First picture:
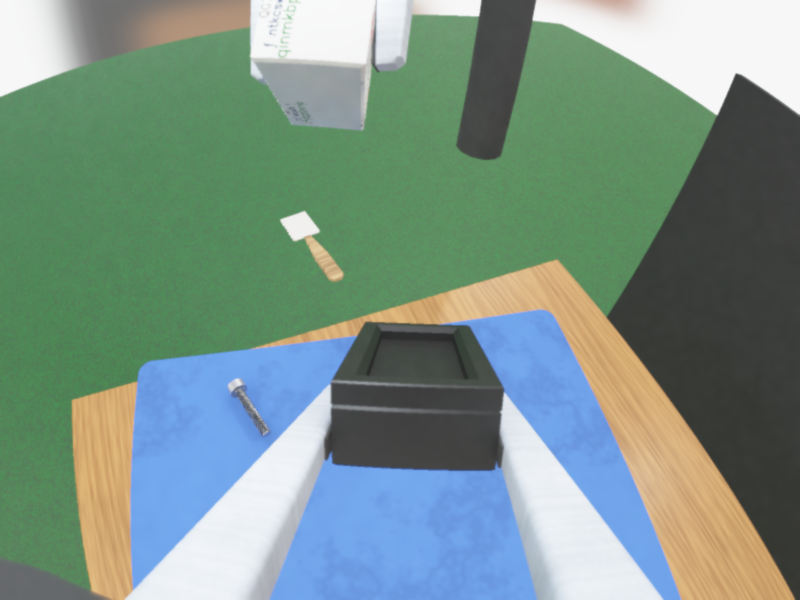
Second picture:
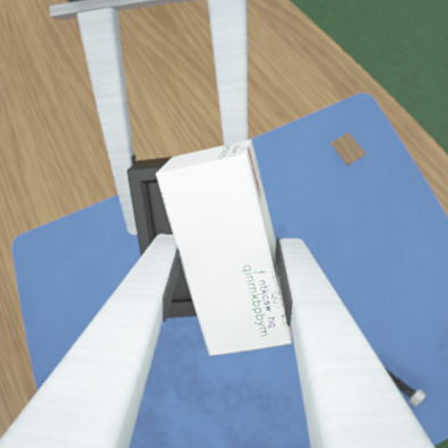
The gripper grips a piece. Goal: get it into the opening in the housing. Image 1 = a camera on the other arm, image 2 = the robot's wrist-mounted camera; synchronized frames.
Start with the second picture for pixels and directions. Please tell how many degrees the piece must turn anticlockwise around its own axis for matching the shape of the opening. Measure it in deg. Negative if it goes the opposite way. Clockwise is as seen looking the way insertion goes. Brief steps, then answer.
Across its leading end, its midline runs from [199, 242] to [270, 229]
Matched to the opening, that would run from [198, 238] to [271, 233]
So it's rolled about 7° anticlockwise
Answer: -7
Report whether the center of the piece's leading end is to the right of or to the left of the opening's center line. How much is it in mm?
right, 16.9 mm
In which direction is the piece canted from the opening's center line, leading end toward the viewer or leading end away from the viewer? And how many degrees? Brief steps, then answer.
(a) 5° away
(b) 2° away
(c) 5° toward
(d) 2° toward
If it were straight, the piece would be seen about 20° from end-on
It's seen about 22° from end-on
Its tail end leans 22 - 20 = 2° away from the viewer, so its leading end points toward the viewer
Answer: d
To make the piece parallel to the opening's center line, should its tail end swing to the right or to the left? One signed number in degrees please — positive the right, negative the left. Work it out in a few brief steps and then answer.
Leading end at [234, 236]
20 mm back along its center line: [227, 263]
If it were straight, that would be at [232, 261]
The difference has a component of 4.5 px to the left
At about 3.77 px/mm, that's 4.5 / 3.77 = 1.2 mm
Its tail end leans asin(1.2 / 20) = 3° that way, so its leading end points to the right
Answer: 3
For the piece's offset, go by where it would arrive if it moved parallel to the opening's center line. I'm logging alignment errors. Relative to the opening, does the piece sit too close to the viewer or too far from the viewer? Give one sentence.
It sits too close to the viewer.
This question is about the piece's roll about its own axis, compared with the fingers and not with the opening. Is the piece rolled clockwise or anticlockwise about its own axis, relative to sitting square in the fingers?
anticlockwise
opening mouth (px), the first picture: [417, 346]
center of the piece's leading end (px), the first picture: [318, 102]
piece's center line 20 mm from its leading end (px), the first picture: [329, 35]
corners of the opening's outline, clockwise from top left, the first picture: [381, 325], [453, 328], [471, 377], [364, 373]
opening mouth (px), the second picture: [184, 245]
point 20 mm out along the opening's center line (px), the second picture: [178, 261]
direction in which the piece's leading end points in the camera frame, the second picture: [0.15, -0.17, 0.97]
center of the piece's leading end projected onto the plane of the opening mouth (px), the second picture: [239, 182]
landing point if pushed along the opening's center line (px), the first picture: [313, 366]
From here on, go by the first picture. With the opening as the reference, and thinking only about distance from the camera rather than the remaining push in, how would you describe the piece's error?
Closer to the camera than the target
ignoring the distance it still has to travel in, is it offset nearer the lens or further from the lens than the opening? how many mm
nearer the lens, 23.4 mm
